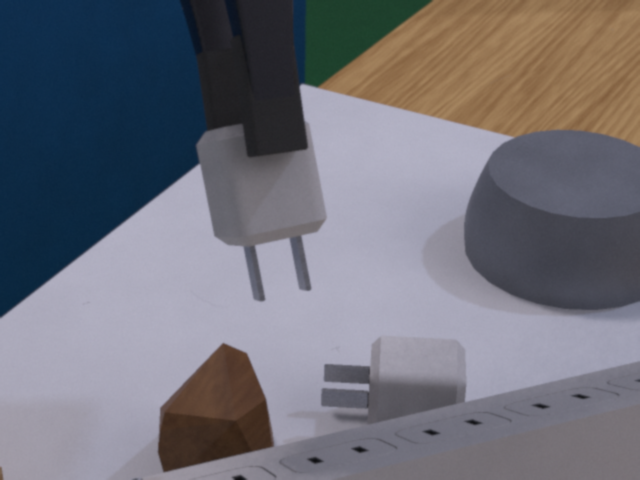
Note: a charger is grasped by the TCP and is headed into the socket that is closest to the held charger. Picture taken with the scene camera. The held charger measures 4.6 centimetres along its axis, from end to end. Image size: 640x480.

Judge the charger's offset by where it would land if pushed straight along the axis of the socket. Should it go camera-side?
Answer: No.
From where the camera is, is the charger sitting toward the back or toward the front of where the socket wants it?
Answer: front
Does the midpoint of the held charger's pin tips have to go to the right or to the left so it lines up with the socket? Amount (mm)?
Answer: right, 7 mm
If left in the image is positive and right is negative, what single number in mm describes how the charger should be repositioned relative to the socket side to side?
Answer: -7 mm
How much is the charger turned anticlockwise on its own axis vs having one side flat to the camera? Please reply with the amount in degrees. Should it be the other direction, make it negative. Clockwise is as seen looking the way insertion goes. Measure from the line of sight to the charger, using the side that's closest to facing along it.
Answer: 16
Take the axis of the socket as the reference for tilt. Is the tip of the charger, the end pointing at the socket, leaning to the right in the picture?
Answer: Yes
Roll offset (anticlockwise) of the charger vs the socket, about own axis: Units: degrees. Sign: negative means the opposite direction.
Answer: 0
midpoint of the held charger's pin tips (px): (282, 295)
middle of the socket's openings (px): (337, 454)
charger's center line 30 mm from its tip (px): (260, 182)
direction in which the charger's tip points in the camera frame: [0.19, 0.98, 0.08]
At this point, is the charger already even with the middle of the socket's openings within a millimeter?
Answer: no
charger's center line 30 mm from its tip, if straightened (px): (264, 181)
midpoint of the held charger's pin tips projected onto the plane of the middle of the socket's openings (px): (310, 461)
